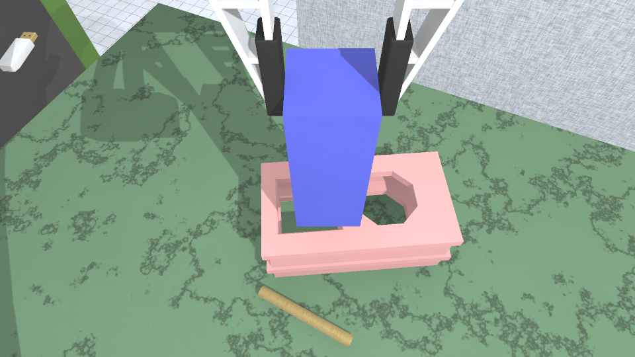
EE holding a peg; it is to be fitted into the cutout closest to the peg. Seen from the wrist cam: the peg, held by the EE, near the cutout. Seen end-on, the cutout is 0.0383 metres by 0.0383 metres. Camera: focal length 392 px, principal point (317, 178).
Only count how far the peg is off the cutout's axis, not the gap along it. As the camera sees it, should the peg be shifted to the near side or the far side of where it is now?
the far side
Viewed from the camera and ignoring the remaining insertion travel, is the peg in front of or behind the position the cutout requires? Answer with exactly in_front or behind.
in_front
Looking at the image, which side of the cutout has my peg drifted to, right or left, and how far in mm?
Right, 12 mm
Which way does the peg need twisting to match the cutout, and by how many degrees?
Counterclockwise, 4°
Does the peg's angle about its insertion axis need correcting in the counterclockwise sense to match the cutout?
Yes.
